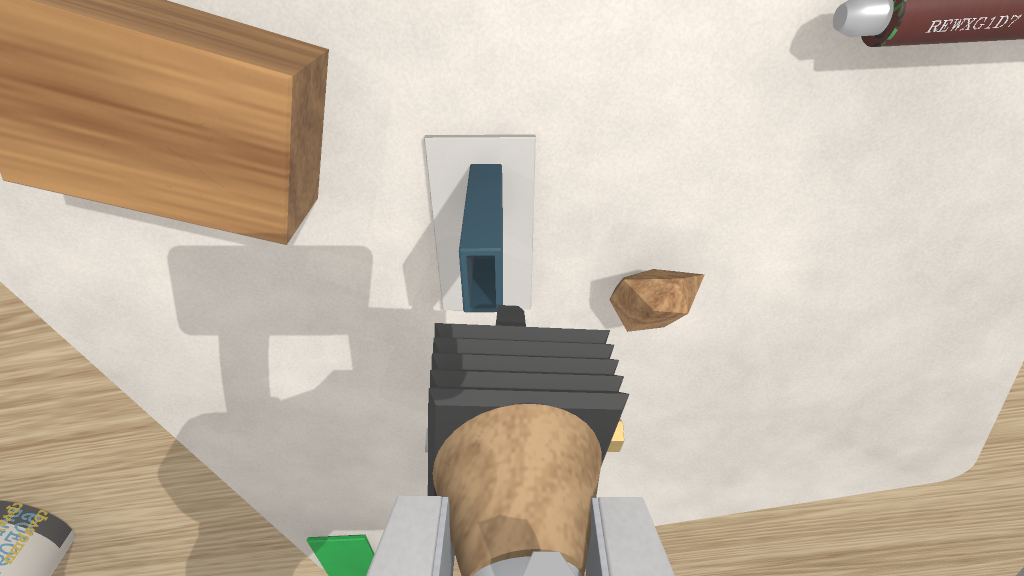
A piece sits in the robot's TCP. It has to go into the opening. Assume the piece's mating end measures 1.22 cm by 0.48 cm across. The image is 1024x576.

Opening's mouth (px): [481, 283]
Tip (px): [506, 323]
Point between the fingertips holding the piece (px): [519, 524]
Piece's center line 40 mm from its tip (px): [521, 534]
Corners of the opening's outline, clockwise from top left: [466, 255], [494, 255], [496, 308], [469, 308]
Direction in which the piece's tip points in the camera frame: [-0.06, -0.62, 0.78]
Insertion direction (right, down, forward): [-0.02, -0.60, 0.80]
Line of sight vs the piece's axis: 43°
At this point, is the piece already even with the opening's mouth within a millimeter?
No
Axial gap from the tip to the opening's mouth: 6.5 mm
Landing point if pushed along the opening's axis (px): [506, 302]
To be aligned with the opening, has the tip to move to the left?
Yes
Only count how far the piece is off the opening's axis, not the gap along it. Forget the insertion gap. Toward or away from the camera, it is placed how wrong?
Too far away from the camera
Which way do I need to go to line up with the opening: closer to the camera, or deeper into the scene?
Closer to the camera.
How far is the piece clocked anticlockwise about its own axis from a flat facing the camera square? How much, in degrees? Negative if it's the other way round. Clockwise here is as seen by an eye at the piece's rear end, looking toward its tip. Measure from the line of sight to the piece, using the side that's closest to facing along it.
-9
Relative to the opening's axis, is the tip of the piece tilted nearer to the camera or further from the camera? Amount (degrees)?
Nearer, 2°
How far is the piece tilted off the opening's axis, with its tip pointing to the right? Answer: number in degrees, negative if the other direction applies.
-2
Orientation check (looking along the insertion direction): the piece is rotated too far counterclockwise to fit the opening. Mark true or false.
False
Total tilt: 3°
